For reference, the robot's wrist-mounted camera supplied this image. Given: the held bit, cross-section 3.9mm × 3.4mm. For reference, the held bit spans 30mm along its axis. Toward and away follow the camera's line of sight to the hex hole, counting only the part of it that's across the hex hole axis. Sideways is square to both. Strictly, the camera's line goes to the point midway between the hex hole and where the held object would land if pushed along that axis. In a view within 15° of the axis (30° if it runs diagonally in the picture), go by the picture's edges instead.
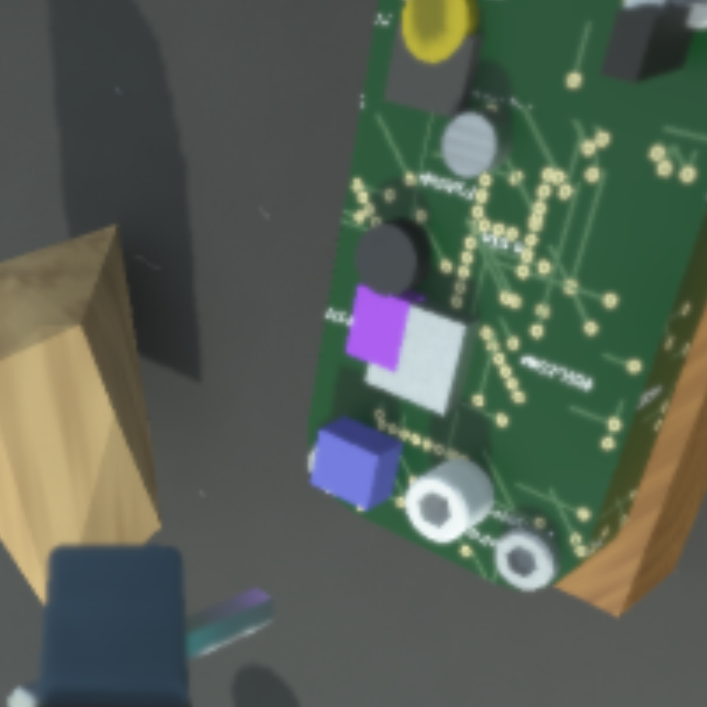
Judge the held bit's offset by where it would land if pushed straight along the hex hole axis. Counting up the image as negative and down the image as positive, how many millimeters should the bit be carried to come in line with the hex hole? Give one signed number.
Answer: +0.8 mm

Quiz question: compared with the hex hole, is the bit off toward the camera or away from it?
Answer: Toward it

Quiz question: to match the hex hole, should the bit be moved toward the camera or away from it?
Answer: Away from it

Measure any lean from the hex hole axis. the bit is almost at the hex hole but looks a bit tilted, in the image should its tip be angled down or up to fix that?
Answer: its tip should be angled up.

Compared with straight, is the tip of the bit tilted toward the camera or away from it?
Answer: The tip is tilted 7° away from the camera.

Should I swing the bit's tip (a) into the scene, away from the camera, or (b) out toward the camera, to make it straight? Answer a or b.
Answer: b

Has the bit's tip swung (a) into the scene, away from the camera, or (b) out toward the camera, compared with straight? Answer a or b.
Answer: a
